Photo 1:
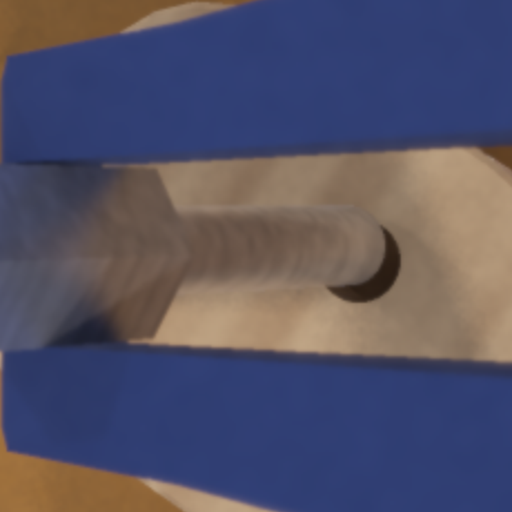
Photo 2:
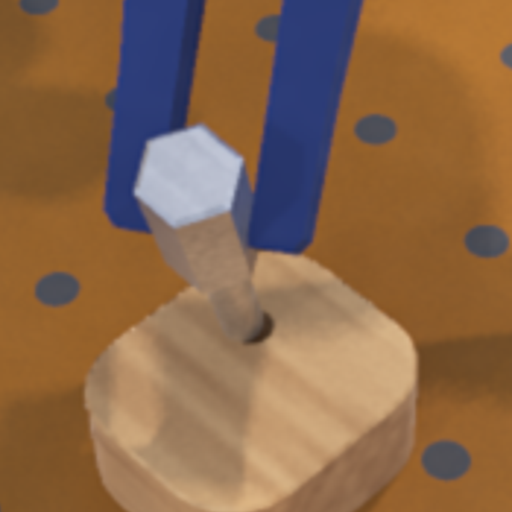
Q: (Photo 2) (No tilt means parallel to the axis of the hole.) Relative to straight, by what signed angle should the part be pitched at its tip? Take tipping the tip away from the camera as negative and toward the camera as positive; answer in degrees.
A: +21°
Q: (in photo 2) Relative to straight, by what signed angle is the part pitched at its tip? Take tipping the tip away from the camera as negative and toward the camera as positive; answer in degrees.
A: -21°
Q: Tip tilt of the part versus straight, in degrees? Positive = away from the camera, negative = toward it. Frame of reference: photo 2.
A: +21°
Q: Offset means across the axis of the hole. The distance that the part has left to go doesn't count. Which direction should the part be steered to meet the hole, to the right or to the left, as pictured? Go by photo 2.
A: It should be steered to the right.
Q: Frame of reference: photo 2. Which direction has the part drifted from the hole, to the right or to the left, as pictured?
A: It has drifted to the left.
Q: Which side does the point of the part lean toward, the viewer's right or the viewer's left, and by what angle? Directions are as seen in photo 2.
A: The viewer's right, 5°
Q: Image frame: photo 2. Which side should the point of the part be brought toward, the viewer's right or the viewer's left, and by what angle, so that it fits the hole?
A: The viewer's left, 5°
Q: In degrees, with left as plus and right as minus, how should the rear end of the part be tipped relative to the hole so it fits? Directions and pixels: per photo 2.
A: -5°
